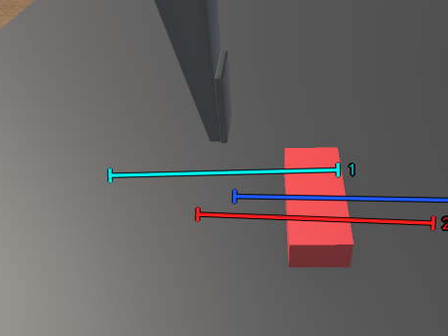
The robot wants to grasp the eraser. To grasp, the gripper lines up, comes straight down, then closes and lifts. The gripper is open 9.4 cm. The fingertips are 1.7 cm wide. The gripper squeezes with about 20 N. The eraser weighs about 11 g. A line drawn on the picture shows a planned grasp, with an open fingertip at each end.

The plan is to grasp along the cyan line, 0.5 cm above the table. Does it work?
No.
